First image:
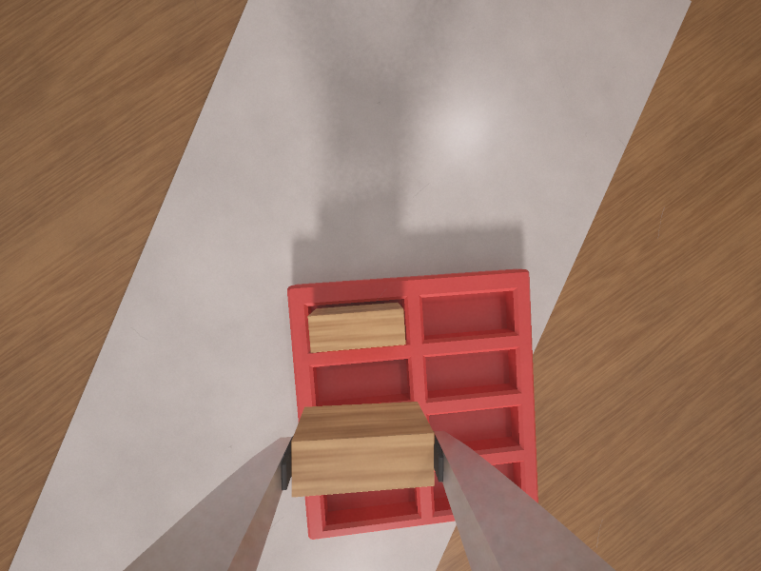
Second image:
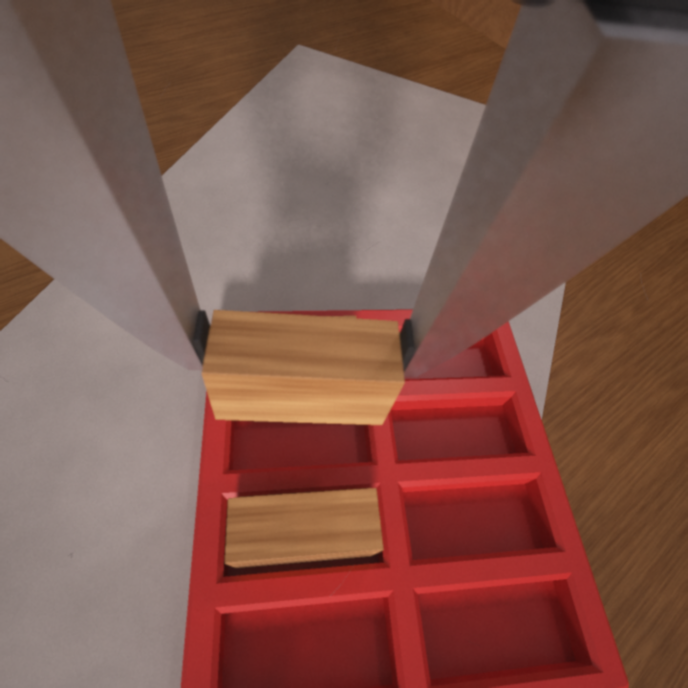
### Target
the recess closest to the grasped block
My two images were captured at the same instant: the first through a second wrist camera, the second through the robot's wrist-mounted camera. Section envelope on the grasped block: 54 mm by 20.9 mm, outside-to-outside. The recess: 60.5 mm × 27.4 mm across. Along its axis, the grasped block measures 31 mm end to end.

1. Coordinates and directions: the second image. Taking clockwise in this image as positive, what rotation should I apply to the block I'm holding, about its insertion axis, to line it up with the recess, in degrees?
-4.0°

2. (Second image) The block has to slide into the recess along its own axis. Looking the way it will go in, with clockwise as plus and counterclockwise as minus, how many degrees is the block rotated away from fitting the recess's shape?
+4.0°

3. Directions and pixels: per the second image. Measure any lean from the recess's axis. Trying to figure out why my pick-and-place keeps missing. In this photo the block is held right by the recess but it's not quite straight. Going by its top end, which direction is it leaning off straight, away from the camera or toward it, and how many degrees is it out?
Away from the camera, 2.6°

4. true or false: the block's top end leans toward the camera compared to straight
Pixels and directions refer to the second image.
false

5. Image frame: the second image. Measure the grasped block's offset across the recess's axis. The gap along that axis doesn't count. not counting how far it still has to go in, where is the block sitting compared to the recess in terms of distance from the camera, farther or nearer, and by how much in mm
nearer, 1.4 mm

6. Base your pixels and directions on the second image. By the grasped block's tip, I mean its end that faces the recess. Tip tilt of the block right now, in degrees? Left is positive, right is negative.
+2.1°

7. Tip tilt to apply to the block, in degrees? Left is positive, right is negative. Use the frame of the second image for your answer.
-2.1°
